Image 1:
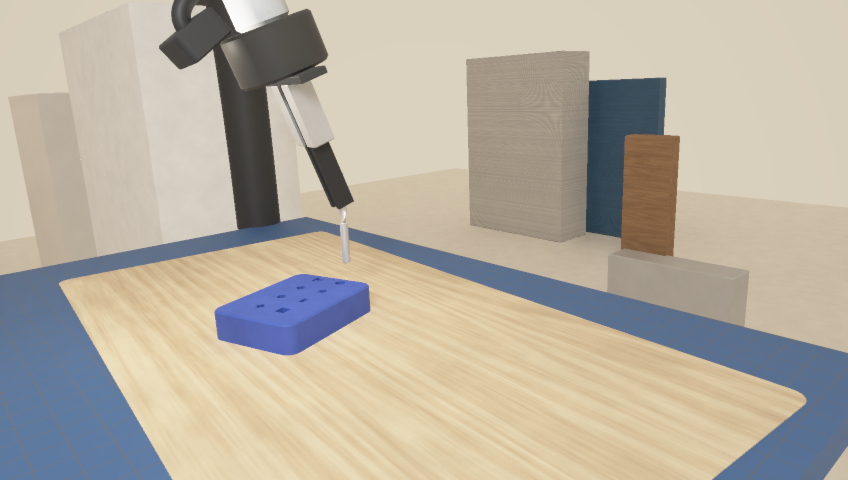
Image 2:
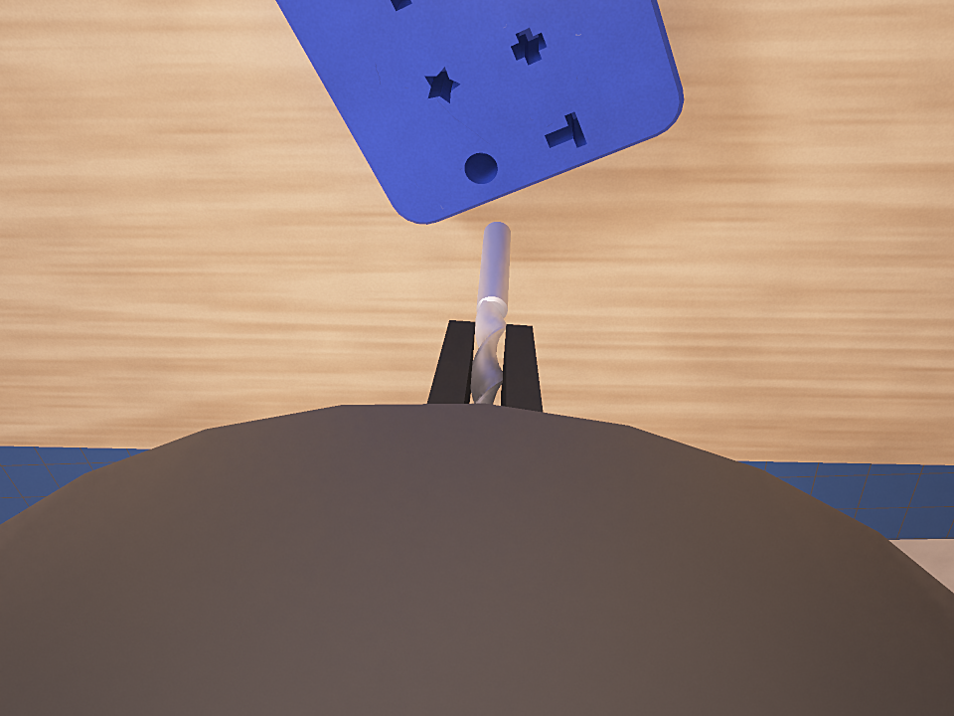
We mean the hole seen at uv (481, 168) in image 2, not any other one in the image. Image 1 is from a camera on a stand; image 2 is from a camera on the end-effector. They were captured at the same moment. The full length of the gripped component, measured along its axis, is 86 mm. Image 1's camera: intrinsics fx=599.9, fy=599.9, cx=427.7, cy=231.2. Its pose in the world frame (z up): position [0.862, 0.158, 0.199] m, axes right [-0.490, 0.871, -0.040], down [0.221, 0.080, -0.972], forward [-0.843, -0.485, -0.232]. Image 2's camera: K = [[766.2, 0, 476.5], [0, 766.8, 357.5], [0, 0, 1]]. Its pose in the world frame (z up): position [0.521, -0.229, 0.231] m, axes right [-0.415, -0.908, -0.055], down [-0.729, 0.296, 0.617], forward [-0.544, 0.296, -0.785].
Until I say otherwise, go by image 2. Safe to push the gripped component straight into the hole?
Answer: No. Move the gripped component 6.3 mm to the left and 10.9 mm nearer to the camera. Then push it straight in.
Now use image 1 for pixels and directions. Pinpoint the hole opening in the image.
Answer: (339, 282)
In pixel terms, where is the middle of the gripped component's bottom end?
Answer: (346, 262)
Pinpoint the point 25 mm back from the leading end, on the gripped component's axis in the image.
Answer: (344, 236)
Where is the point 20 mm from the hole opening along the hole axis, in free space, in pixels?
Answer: (338, 262)
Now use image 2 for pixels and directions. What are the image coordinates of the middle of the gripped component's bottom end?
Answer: (497, 232)
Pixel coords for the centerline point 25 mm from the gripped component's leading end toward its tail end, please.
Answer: (494, 280)
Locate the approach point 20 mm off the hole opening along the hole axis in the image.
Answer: (477, 200)
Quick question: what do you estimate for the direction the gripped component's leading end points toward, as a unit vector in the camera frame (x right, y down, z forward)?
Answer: [0.06, -0.62, 0.79]
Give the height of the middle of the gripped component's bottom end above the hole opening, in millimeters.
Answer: 16.5 mm
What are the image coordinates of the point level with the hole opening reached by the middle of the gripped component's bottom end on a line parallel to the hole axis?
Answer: (499, 205)
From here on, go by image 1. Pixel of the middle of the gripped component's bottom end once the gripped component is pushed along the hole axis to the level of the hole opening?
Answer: (347, 279)
